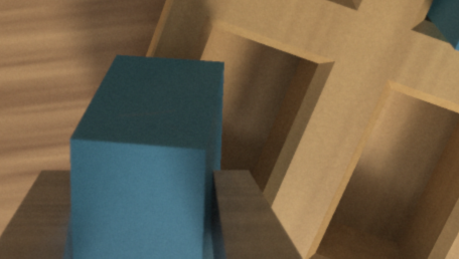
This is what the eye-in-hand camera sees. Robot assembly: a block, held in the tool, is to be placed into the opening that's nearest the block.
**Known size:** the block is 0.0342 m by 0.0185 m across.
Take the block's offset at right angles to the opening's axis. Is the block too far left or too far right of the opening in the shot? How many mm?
Left, 10.9 mm

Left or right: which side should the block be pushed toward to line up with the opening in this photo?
right

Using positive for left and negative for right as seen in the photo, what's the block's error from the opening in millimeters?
+10.9 mm

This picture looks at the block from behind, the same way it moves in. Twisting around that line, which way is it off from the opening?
Counterclockwise.

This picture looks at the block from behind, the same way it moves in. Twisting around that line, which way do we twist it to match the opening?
Clockwise.

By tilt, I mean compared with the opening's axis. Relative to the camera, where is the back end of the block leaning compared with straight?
Away from the camera

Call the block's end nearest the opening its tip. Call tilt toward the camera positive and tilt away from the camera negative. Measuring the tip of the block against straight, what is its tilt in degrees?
+2°

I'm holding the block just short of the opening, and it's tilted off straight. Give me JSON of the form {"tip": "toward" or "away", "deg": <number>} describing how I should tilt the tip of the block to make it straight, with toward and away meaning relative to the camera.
{"tip": "away", "deg": 2}

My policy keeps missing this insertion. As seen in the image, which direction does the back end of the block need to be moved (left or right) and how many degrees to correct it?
Right, 4 degrees

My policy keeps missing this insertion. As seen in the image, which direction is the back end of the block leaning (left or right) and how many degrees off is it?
Left, 4 degrees

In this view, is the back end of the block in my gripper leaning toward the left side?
Yes

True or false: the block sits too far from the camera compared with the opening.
True
